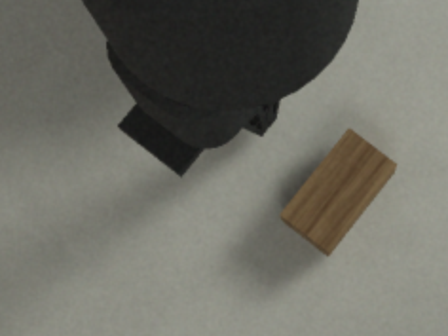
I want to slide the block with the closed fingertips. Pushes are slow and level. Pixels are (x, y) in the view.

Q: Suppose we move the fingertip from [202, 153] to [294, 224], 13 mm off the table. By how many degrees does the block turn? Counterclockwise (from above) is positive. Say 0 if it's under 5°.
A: 17

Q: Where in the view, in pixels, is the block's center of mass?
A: [338, 193]
